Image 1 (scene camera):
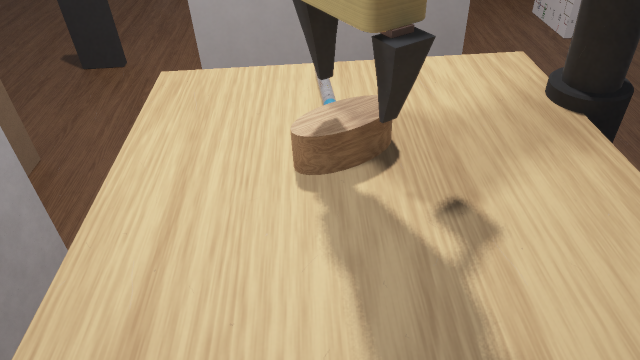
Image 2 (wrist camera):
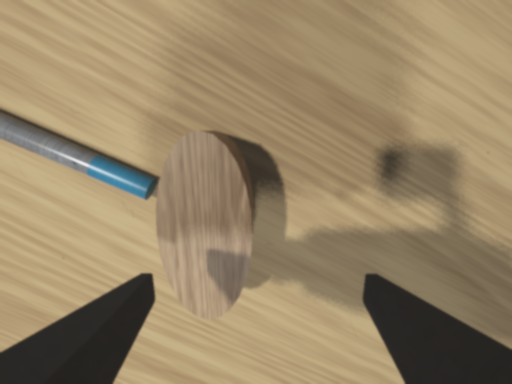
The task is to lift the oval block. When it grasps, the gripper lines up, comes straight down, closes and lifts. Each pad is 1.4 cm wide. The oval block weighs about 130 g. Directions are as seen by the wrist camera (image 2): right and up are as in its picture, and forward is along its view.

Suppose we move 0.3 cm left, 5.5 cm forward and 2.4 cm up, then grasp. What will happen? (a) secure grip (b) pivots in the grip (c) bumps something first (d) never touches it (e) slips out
c

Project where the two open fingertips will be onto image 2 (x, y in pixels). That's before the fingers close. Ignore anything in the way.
(184, 218) and (322, 218)

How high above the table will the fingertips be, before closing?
2.1 cm

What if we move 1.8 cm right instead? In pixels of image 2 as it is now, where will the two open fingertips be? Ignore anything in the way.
(195, 286) and (405, 286)

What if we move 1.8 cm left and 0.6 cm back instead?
(104, 292) and (326, 292)
